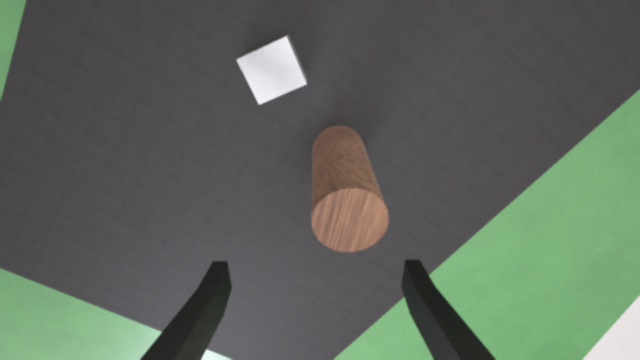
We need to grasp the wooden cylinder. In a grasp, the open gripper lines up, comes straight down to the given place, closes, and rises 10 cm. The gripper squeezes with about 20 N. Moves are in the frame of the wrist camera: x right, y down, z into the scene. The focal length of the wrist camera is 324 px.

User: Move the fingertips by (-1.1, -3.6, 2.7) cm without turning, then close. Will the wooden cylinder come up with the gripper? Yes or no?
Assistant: No

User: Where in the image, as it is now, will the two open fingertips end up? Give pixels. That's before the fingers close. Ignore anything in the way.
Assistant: (224, 198) and (372, 197)

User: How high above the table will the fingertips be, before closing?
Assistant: 3.4 cm

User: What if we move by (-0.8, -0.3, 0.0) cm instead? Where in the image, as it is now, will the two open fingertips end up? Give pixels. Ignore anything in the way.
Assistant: (214, 268) and (387, 266)

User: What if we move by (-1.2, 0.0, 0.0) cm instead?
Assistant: (204, 275) and (378, 273)

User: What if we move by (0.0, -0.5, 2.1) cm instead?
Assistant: (240, 254) and (393, 252)

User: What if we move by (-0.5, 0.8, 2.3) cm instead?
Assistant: (232, 278) and (383, 277)
